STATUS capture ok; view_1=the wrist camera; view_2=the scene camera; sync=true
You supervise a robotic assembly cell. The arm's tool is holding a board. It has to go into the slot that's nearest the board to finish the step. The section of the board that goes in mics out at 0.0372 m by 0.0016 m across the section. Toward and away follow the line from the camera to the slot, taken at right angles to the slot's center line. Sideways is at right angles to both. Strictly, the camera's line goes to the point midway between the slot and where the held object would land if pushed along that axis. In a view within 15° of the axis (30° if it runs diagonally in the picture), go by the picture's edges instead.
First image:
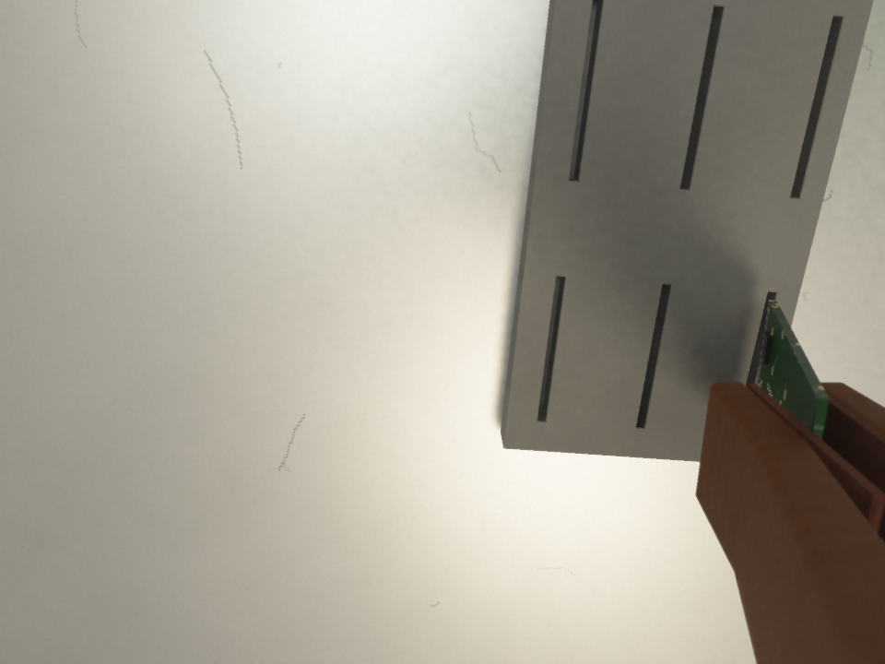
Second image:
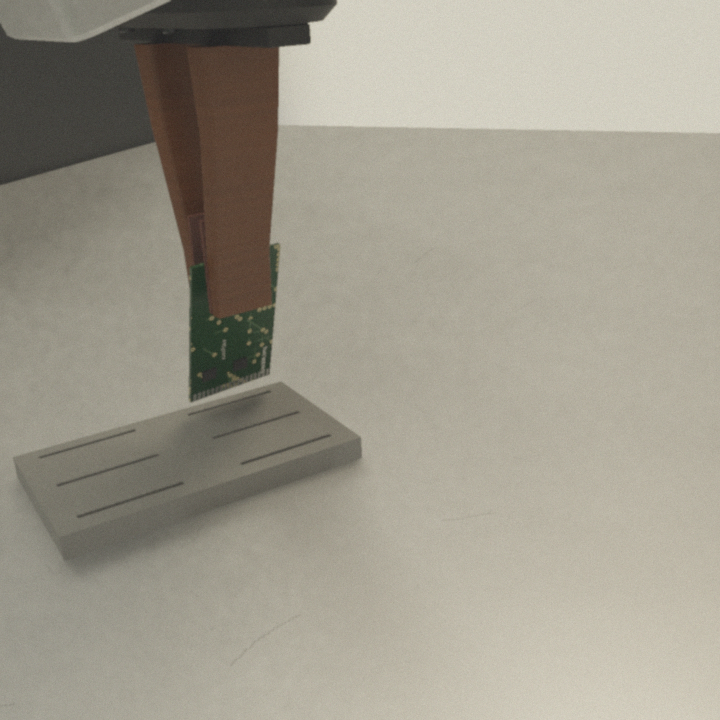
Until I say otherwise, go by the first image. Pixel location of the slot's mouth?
(755, 366)
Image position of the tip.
(761, 376)
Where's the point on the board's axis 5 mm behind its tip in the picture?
(763, 383)
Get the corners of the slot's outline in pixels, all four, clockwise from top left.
(768, 292), (777, 292), (742, 435), (734, 434)
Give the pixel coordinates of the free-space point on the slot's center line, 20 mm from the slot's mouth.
(796, 399)
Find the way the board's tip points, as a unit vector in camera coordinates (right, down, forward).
[0.34, -0.26, 0.90]
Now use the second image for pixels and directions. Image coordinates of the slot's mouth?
(230, 402)
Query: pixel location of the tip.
(230, 387)
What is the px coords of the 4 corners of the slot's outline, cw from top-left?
(187, 413), (269, 390), (271, 391), (188, 415)
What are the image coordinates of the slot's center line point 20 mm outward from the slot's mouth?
(225, 358)
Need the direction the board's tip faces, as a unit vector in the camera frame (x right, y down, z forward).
[-0.13, 0.76, 0.64]
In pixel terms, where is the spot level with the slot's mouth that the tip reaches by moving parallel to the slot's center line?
(232, 404)
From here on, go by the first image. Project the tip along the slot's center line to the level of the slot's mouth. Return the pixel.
(746, 365)
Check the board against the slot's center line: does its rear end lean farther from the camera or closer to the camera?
closer
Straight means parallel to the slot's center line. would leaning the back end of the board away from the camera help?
yes
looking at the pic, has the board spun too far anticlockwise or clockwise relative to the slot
anticlockwise
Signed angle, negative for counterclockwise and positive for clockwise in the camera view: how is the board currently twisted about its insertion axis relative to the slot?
-4°
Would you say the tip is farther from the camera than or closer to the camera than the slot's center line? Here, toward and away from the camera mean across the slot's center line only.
closer
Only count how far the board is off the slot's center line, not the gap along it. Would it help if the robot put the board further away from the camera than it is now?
Yes
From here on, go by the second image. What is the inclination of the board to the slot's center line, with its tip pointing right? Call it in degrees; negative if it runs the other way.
-7
